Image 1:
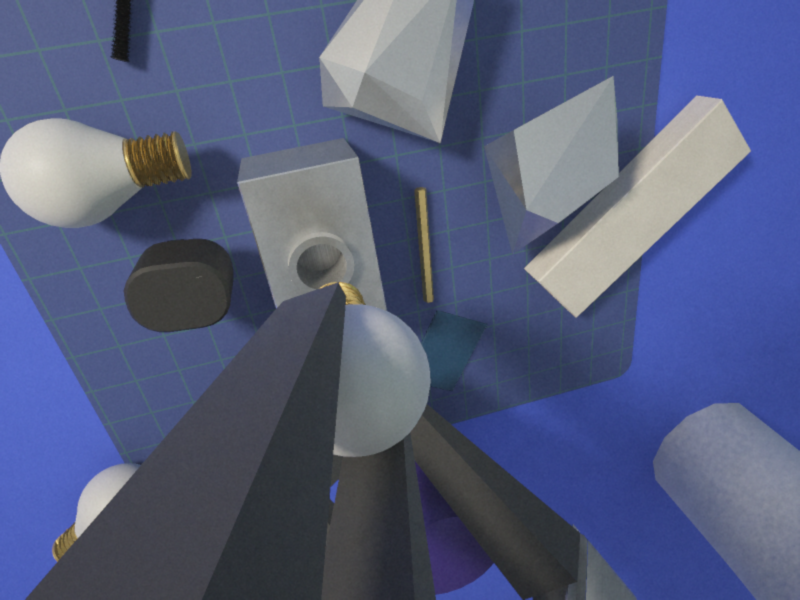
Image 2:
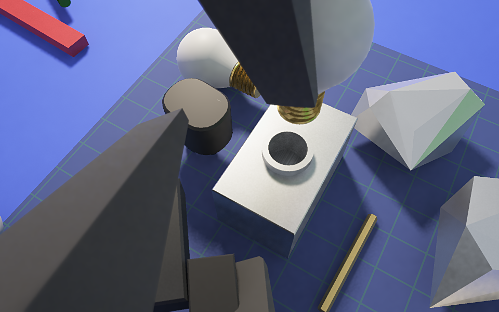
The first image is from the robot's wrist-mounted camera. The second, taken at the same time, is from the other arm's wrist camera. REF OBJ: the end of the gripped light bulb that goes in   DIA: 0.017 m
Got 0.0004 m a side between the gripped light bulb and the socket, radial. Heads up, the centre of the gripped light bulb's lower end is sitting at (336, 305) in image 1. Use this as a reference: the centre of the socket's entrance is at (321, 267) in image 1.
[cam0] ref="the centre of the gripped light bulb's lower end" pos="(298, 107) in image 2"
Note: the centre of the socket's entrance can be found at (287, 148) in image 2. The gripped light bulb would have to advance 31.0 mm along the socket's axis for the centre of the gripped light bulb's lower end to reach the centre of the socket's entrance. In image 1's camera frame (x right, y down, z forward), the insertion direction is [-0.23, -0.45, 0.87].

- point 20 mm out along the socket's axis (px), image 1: (327, 291)
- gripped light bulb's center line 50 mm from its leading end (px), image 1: (364, 410)
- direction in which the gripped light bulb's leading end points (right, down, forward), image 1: [-0.23, -0.45, 0.87]
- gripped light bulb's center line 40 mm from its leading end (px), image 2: (312, 25)
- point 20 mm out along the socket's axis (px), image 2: (291, 122)
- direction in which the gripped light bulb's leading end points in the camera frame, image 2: [0.01, 0.49, 0.87]
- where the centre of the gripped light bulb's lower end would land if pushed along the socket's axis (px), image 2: (291, 148)
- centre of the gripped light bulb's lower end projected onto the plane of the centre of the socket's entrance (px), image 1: (325, 265)

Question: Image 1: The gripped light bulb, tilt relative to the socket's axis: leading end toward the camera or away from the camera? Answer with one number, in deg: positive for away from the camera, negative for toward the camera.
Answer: 0

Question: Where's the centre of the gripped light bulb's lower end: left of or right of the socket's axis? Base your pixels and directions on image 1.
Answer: right

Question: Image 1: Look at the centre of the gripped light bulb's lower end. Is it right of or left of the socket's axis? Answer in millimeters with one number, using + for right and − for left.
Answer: 1.5

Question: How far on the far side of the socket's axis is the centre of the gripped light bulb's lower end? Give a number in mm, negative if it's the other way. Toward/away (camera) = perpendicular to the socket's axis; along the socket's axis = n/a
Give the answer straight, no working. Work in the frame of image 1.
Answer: -0.4

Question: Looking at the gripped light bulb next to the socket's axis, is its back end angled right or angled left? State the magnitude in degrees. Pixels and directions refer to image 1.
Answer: 0°

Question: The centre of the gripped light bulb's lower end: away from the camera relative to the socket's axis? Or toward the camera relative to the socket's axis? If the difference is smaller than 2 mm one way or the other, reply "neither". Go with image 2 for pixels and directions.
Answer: neither
